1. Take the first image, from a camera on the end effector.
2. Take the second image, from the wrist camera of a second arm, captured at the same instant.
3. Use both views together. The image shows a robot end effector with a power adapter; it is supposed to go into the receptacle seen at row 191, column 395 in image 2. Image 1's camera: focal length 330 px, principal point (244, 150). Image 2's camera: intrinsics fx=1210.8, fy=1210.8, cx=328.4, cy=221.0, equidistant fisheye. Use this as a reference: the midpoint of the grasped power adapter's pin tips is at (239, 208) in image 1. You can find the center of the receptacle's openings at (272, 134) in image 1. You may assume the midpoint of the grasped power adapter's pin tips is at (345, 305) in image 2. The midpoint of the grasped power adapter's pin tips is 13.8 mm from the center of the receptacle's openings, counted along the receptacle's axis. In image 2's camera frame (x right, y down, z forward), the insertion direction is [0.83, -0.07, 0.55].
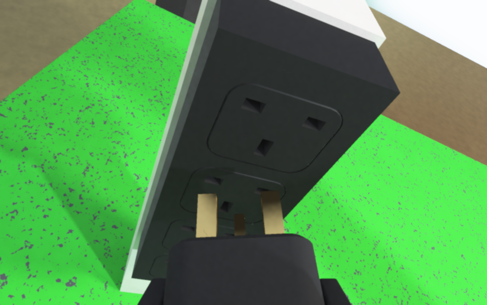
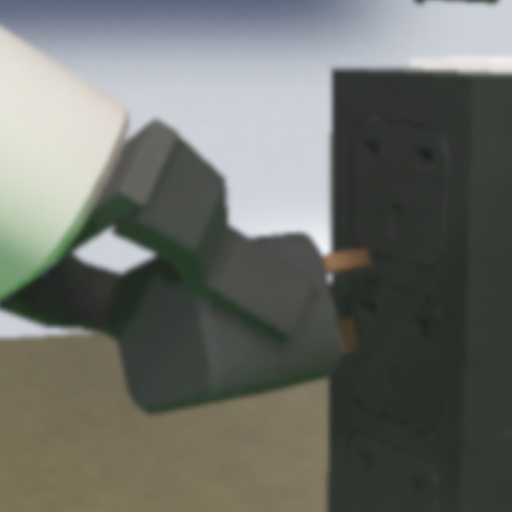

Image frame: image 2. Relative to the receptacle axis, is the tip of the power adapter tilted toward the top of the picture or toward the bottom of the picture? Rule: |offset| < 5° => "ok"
ok

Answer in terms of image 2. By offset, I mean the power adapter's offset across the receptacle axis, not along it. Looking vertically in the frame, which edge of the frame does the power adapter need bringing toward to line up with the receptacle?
The top edge

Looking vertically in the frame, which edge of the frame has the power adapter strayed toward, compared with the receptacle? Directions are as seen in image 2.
The bottom edge

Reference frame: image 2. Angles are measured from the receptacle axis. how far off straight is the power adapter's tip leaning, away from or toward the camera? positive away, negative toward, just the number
+3°

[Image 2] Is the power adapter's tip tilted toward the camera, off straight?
No.

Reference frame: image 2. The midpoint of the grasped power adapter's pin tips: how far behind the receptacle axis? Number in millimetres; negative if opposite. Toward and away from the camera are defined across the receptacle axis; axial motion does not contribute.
+8

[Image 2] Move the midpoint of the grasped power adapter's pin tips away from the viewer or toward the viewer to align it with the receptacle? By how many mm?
8 mm toward

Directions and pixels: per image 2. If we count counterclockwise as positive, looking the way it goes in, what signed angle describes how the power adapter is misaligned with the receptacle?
21°

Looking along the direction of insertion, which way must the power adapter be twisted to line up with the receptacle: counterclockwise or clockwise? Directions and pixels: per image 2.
clockwise
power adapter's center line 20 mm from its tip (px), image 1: (241, 260)
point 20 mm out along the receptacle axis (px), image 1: (276, 180)
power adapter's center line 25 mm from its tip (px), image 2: (263, 318)
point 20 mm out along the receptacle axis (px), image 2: (329, 196)
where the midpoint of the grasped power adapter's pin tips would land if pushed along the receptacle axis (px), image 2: (389, 299)
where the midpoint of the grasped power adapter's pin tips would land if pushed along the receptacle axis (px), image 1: (239, 179)

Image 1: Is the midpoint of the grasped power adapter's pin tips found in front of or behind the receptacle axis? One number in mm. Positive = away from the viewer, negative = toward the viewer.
+25

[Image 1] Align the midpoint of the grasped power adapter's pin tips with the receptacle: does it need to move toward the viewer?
yes
